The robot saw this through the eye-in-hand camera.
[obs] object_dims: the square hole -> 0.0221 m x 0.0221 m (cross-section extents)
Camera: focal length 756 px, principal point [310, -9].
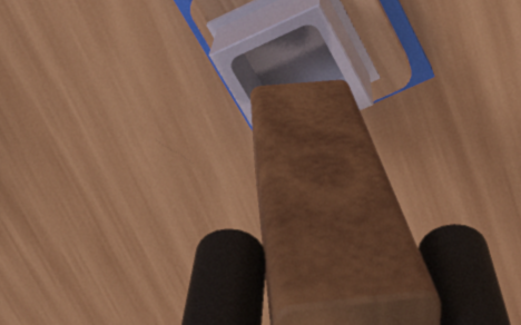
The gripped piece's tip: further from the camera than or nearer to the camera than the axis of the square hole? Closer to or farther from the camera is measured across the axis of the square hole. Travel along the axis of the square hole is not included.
Further
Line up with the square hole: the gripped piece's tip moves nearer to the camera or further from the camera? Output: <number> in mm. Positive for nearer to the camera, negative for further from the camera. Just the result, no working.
4.2
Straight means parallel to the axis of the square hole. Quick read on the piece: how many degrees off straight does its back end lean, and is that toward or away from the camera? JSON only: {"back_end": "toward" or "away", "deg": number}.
{"back_end": "toward", "deg": 4}
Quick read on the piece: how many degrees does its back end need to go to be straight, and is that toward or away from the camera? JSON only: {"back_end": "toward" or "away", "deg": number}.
{"back_end": "away", "deg": 4}
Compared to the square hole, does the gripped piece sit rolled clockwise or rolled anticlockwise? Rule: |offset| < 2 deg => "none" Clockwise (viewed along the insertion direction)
Clockwise
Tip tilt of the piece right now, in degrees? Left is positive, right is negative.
+7°
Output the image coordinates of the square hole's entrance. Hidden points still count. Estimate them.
[292, 80]
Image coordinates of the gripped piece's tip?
[301, 127]
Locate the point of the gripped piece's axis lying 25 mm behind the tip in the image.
[316, 189]
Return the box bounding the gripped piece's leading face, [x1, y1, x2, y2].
[252, 80, 348, 172]
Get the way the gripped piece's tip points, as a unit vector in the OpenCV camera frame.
[-0.12, -0.28, 0.95]
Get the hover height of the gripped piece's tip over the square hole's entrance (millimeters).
13.3
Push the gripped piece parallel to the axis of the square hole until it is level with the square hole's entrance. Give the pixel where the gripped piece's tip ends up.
[302, 97]
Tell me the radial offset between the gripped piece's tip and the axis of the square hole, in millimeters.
5.0
